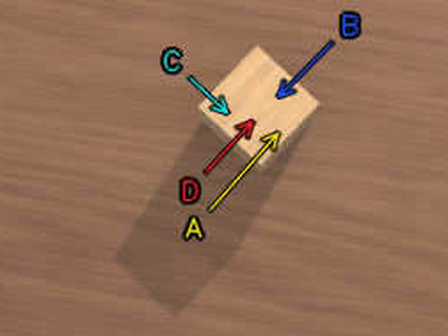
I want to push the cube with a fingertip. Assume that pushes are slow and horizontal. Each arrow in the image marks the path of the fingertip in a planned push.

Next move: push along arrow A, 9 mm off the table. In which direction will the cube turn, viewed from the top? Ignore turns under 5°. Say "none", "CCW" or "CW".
CCW
